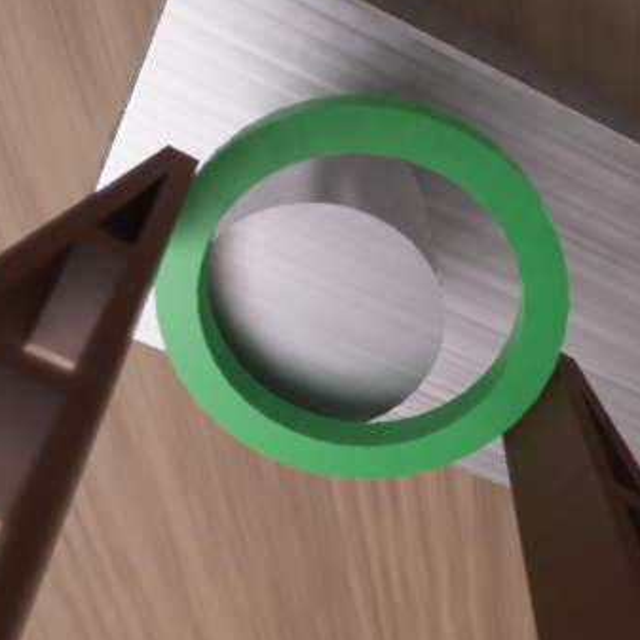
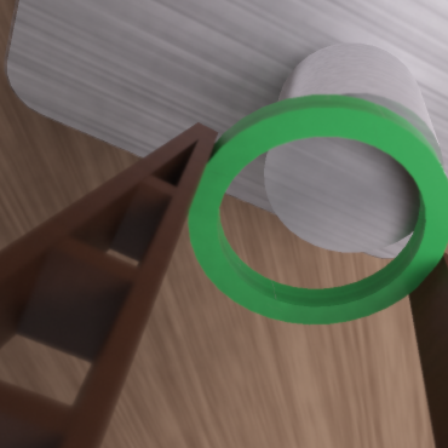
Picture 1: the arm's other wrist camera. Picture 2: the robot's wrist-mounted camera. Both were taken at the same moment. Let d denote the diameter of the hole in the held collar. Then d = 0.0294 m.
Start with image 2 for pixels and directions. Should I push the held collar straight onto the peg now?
No. Tilt the held collar's tail end 4° left and 3° toward the camera, pivoting on its leading end. Shift the held collar 4.8 mm right and 4.6 mm toward the camera. Then guide it straight on.
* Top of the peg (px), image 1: (313, 325)
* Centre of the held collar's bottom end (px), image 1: (361, 291)
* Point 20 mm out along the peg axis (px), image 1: (306, 453)
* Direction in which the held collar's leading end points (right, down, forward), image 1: [0.06, -0.47, 0.88]
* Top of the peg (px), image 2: (353, 179)
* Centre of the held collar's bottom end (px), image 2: (320, 213)
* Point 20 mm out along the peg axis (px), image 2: (358, 261)
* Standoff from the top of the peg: 1.8 mm
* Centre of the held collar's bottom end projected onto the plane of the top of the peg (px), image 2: (320, 207)
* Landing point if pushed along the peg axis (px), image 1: (361, 282)
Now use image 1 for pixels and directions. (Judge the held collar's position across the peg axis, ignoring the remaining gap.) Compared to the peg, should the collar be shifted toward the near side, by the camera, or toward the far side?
Toward the far side, 4.8 mm.
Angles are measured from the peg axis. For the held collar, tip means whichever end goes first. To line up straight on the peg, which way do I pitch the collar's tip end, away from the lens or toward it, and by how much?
Toward the lens, 3°
